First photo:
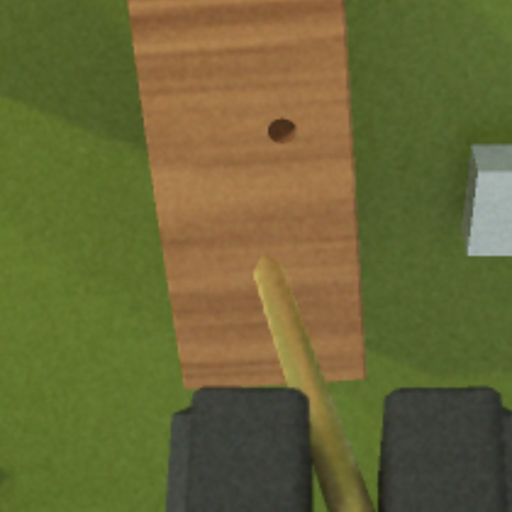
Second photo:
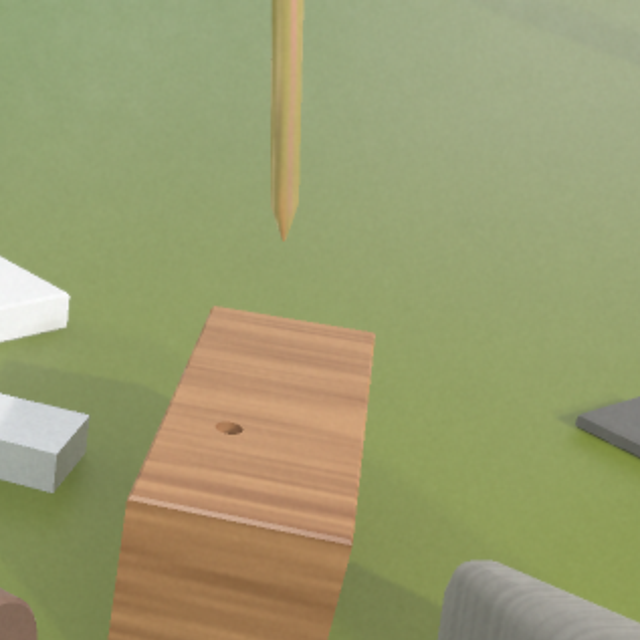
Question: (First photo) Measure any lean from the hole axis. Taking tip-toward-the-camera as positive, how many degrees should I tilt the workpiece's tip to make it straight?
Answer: 15 degrees
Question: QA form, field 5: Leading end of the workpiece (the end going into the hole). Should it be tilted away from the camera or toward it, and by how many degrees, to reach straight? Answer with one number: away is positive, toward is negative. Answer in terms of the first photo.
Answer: -15°
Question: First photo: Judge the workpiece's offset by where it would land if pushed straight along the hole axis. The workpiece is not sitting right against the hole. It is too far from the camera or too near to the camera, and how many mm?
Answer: Too far from the camera, by 0.7 mm.
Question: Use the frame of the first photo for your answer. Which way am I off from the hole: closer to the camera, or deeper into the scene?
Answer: Deeper into the scene.
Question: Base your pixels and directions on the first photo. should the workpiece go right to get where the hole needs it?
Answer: yes
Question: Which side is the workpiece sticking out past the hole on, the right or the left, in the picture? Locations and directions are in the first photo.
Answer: left
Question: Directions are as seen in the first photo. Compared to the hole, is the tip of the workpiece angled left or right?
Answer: Left.
